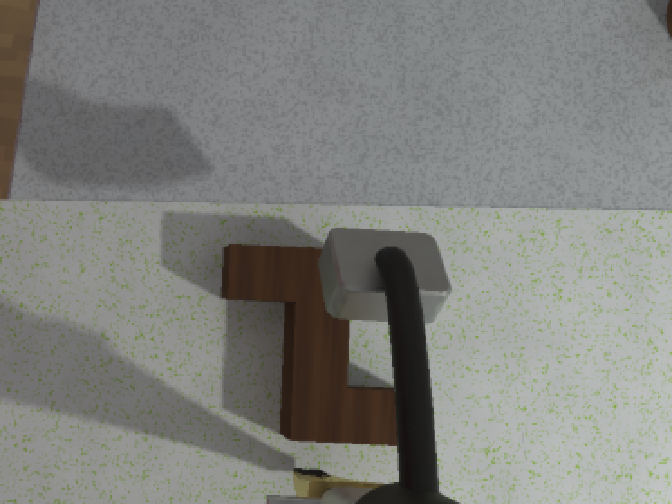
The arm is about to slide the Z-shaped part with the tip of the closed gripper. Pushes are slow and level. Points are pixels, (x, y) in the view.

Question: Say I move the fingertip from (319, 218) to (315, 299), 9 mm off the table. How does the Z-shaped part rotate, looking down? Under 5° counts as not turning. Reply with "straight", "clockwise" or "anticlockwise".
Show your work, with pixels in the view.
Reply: In the view, it goes mostly down.
The center of mass is at (315, 344).
The push's line passes through the center of mass.
Pushing down, through the center of mass, slides it with almost no turn.
Answer: straight
